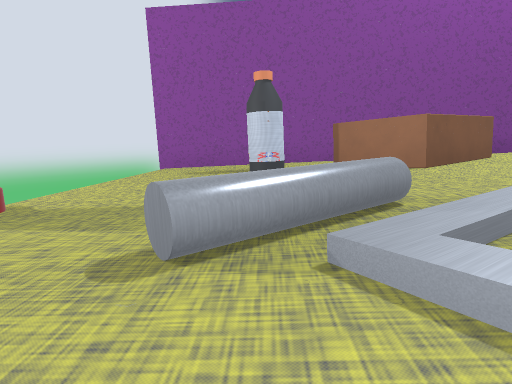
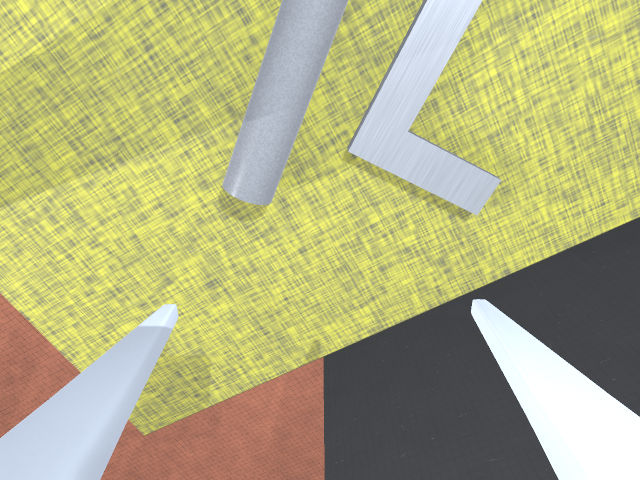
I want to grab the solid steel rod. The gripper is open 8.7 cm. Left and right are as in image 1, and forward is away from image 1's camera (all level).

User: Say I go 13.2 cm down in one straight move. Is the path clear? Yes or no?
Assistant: No
